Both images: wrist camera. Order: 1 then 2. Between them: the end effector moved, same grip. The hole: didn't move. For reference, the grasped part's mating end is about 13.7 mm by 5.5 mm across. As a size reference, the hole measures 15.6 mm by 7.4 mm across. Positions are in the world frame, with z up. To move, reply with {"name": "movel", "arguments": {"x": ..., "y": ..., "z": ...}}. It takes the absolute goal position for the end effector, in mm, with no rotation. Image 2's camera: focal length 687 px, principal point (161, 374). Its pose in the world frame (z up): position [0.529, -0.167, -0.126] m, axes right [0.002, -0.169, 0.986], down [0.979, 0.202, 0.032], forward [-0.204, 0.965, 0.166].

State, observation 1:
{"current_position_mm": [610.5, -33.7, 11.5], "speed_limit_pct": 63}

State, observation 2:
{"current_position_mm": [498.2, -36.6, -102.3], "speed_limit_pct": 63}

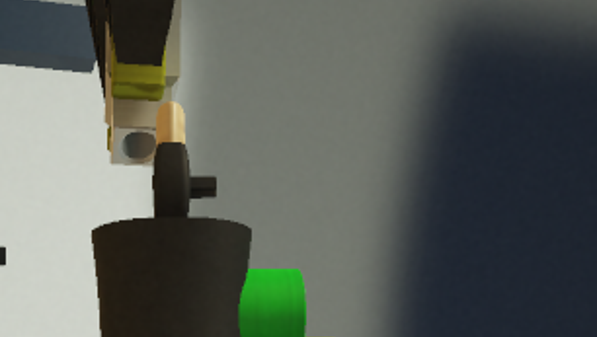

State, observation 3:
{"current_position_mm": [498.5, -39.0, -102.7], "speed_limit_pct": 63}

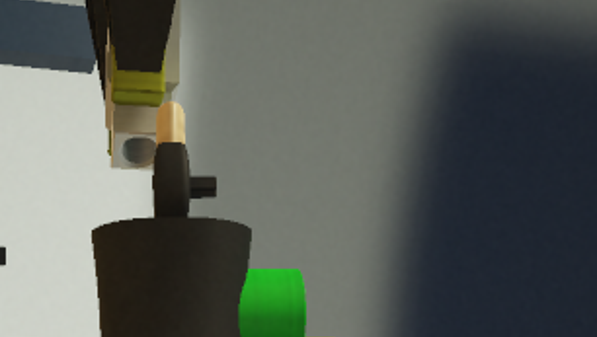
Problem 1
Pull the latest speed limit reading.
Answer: 63%
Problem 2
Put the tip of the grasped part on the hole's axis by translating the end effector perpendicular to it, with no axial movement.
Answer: {"name": "movel", "arguments": {"x": 496.0, "y": -18.7, "z": -106.1}}
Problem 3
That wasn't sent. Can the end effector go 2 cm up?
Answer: {"name": "movel", "arguments": {"x": 498.5, "y": -39.0, "z": -82.7}}
